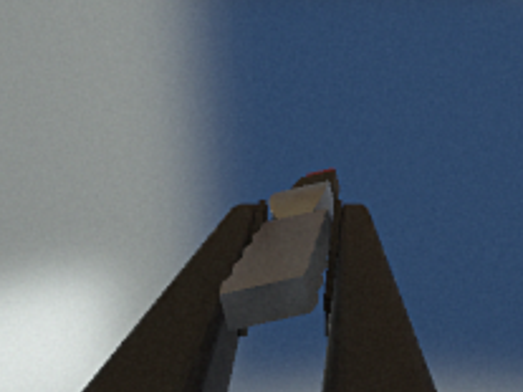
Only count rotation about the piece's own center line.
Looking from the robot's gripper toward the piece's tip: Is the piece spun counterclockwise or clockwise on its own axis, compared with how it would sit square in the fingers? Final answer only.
counterclockwise

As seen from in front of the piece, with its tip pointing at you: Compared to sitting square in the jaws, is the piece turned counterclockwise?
no

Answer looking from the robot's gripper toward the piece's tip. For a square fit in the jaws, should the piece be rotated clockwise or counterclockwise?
clockwise

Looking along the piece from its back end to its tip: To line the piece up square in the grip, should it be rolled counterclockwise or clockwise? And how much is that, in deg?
13° clockwise
